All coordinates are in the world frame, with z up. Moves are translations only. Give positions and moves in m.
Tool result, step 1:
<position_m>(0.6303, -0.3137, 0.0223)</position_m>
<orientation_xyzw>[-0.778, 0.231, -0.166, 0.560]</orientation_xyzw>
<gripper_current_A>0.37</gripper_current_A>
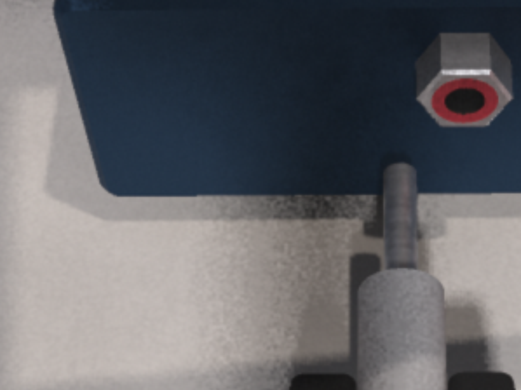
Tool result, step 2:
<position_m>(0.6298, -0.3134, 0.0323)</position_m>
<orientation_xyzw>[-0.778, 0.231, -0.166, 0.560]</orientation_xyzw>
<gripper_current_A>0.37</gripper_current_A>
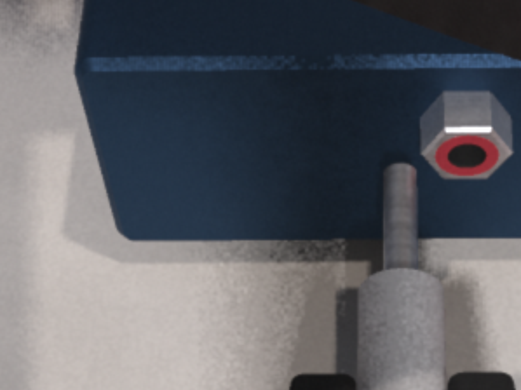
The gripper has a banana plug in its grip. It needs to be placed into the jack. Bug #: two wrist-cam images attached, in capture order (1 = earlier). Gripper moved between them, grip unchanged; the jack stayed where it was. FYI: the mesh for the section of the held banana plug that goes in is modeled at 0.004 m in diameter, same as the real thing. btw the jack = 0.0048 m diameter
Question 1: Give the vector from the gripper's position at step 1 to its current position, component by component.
(-0.0005, 0.0003, 0.0100)
